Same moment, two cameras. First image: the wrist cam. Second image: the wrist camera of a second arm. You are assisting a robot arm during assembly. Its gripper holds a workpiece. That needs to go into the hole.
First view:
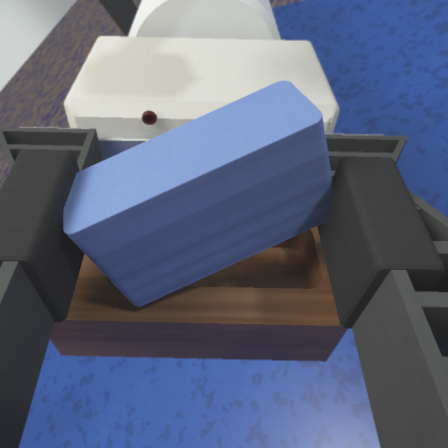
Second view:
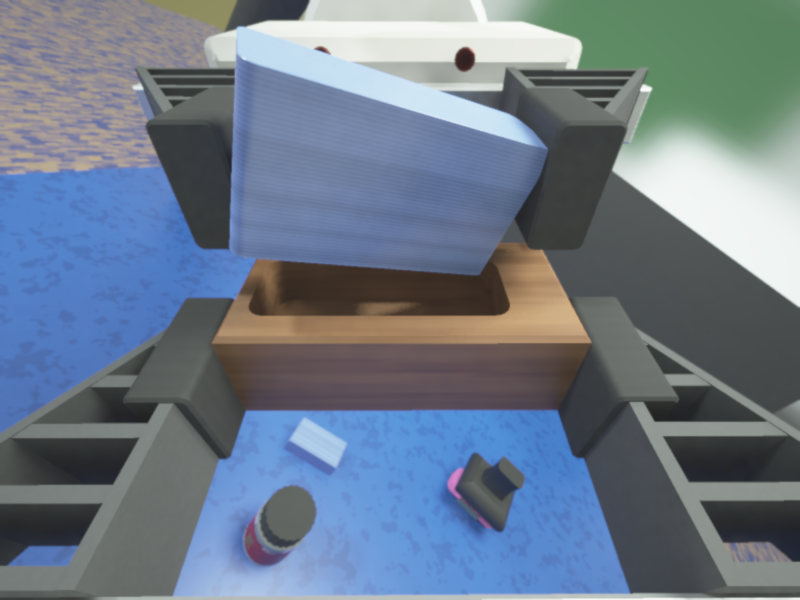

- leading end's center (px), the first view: (225, 235)
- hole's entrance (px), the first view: (213, 251)
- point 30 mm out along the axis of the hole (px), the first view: (218, 156)
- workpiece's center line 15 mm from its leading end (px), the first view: (202, 188)
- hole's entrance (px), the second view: (381, 285)
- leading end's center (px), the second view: (367, 241)
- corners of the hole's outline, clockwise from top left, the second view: (270, 259), (494, 259), (514, 315), (243, 316)
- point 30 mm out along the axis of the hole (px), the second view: (373, 114)
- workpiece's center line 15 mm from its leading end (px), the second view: (393, 162)
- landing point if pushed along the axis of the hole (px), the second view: (370, 280)
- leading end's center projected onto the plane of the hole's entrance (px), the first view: (223, 257)
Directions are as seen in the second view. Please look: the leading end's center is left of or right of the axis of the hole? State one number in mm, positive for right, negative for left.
-2.1
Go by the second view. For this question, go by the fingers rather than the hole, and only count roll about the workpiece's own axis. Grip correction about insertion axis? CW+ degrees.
+18°
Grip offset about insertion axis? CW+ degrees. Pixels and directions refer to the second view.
-18°
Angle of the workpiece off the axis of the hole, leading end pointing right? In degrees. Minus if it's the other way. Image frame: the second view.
-19
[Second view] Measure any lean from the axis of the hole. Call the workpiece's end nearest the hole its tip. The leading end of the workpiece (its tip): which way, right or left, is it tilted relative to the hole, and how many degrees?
Left, 19°
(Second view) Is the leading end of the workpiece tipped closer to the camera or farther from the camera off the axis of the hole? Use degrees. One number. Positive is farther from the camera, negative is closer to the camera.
3
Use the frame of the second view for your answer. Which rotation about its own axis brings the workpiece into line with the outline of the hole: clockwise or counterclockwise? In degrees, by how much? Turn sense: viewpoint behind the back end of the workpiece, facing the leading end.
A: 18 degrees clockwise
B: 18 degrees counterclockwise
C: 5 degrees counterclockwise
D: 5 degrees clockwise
A
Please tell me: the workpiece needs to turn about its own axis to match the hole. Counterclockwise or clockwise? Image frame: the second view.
clockwise
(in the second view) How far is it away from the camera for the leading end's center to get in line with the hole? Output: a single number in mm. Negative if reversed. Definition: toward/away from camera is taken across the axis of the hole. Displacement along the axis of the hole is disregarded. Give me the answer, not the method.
-1.8
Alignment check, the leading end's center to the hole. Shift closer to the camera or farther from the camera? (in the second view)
closer
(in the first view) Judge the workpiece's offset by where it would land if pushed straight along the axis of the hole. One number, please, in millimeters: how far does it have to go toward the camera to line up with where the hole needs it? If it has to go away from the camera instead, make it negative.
-1.4 mm
